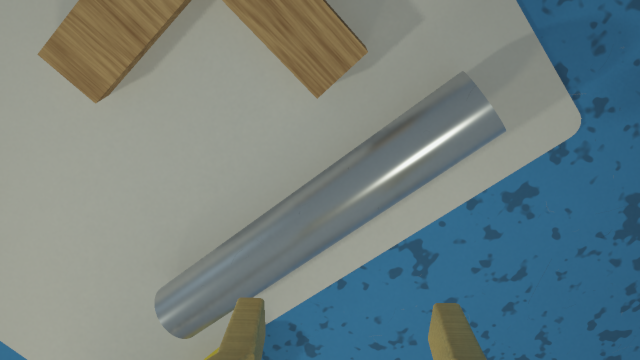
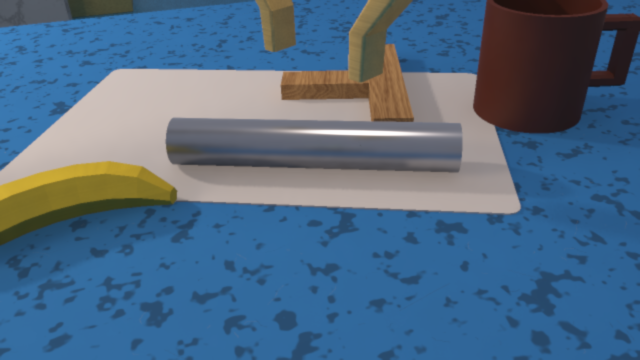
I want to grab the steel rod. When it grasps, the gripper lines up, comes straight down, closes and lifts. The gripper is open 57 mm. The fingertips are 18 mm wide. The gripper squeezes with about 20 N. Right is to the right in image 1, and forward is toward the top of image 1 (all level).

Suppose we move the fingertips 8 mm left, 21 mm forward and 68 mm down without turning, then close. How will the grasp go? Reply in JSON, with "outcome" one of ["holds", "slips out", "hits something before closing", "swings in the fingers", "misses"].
{"outcome": "hits something before closing"}

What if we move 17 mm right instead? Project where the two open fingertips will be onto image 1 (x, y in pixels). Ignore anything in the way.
[312, 318] and [478, 323]

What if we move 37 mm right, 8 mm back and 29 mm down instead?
[365, 283] and [505, 287]
